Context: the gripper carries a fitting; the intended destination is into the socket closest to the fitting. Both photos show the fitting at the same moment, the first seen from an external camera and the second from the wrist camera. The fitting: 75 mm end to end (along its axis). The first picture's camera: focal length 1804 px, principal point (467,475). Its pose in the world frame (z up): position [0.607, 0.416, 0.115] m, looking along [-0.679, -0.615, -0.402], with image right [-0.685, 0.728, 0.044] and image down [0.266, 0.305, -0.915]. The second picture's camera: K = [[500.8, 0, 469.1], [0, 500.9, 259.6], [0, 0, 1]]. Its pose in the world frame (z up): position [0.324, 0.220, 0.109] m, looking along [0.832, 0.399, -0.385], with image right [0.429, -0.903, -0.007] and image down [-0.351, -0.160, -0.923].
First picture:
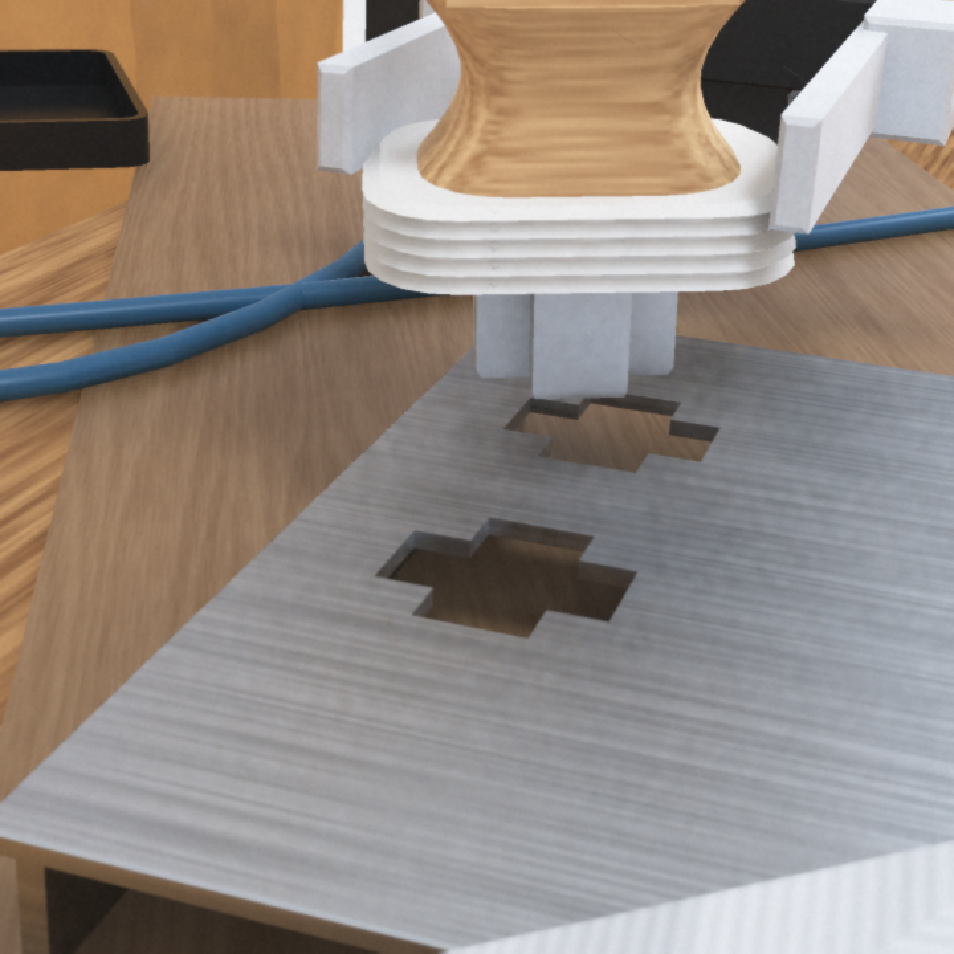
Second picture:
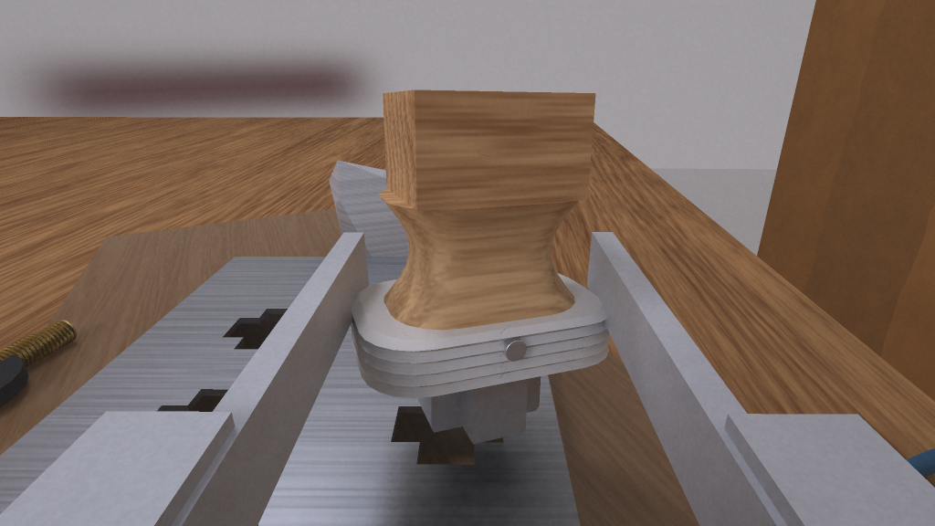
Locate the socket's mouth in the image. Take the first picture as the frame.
(612,428)

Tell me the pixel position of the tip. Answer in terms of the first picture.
(570,357)

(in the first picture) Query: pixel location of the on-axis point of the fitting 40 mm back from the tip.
(579,83)

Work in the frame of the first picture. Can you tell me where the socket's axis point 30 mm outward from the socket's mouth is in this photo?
(629,223)

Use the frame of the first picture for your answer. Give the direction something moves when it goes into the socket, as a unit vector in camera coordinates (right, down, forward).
[-0.04, 0.91, 0.40]

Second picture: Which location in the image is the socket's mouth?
(448,423)

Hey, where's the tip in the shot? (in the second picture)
(477,407)

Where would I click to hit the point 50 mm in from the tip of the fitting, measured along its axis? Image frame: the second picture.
(480,211)

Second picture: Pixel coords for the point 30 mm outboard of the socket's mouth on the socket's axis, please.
(445,324)

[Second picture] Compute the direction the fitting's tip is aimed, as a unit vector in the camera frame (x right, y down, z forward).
[-0.01, 0.96, 0.29]

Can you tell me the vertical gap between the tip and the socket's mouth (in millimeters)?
8.3 mm

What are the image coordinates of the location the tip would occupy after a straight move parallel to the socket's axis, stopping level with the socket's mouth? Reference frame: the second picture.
(477,433)

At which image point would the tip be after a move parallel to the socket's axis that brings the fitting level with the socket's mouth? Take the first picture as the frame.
(567,411)

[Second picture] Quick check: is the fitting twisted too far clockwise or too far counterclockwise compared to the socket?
counterclockwise

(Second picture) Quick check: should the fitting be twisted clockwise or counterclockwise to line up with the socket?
clockwise

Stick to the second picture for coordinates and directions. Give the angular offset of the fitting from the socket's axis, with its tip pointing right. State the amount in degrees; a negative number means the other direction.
-1

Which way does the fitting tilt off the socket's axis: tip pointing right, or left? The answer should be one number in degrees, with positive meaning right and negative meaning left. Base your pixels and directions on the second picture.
-1

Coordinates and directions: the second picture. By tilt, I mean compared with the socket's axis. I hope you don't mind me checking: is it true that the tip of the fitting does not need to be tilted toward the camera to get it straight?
Yes

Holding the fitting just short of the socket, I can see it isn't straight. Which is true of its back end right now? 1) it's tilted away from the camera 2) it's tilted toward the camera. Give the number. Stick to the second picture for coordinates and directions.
1

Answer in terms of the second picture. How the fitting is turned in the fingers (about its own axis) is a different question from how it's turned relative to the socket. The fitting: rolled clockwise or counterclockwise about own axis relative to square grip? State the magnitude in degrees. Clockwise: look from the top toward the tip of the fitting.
counterclockwise, 21 degrees

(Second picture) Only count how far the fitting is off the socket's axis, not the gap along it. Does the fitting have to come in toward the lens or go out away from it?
out

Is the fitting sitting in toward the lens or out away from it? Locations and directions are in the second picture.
in
